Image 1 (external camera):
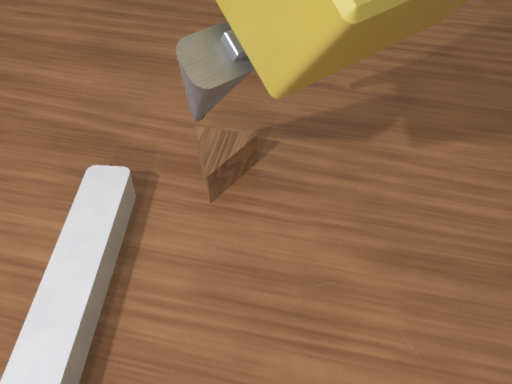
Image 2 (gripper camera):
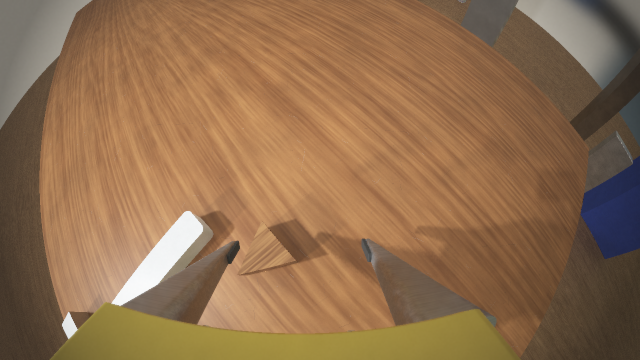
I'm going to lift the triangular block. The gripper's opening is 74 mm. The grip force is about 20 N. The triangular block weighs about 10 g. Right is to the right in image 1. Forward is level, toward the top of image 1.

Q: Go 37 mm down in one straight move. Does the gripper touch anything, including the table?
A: Yes.
